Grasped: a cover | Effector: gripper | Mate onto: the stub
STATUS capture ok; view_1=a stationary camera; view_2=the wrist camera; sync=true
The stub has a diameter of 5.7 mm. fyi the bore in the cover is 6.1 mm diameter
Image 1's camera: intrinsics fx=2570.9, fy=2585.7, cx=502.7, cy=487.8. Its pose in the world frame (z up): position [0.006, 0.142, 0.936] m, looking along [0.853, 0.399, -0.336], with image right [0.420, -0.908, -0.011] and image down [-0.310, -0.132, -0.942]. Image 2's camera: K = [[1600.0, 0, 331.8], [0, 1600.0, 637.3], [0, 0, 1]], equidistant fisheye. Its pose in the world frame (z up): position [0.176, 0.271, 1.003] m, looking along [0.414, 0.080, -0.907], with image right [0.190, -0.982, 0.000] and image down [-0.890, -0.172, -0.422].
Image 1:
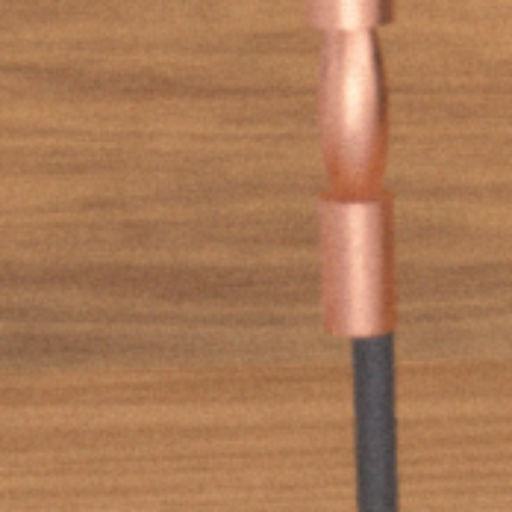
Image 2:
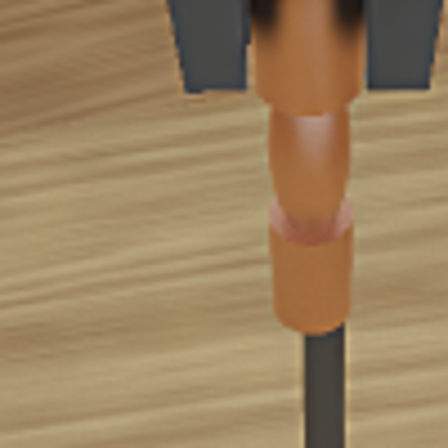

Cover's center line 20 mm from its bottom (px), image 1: (355, 177)
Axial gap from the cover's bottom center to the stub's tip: 1 mm
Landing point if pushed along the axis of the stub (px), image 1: (360, 334)
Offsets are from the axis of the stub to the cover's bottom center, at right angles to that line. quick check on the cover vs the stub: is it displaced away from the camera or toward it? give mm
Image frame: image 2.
toward the camera, 1 mm
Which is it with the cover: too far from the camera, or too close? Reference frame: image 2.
Too close to the camera, 1 mm.
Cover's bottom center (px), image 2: (312, 303)
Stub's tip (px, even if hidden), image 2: (322, 299)
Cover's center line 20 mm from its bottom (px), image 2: (310, 199)
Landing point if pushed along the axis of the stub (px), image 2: (312, 308)
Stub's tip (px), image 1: (372, 331)
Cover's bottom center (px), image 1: (360, 327)
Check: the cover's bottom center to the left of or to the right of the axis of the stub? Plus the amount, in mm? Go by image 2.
1 mm left
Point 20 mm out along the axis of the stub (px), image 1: (368, 182)
